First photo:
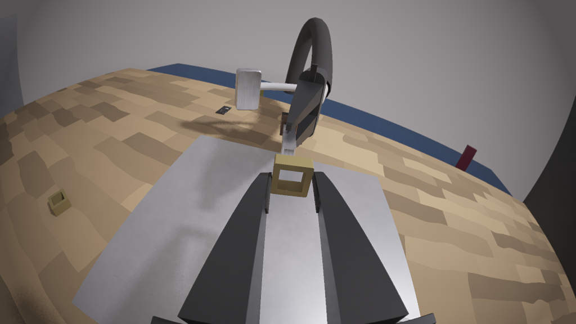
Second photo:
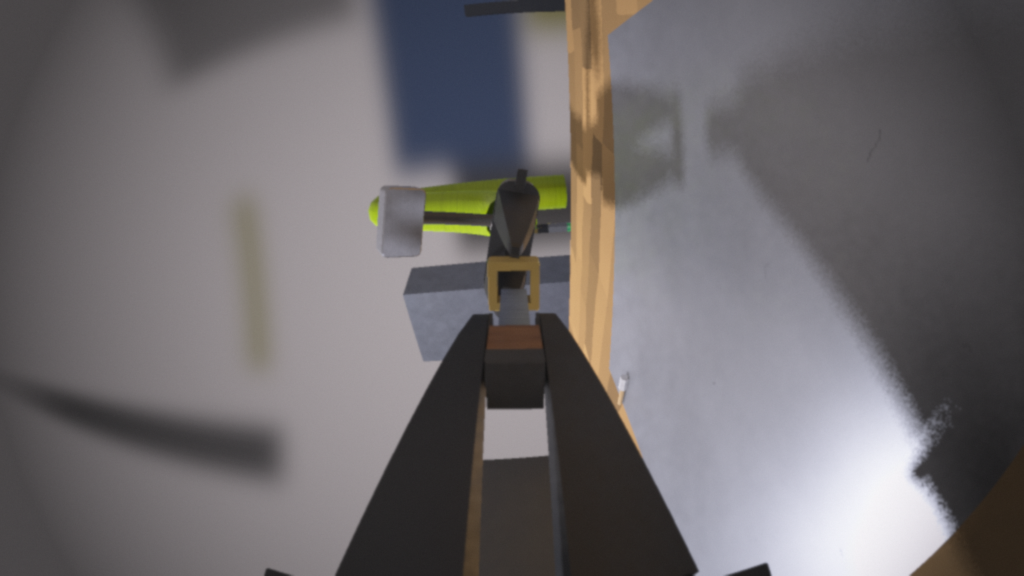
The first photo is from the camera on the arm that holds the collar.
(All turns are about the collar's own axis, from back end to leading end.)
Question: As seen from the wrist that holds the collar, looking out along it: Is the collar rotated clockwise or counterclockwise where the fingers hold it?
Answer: Clockwise
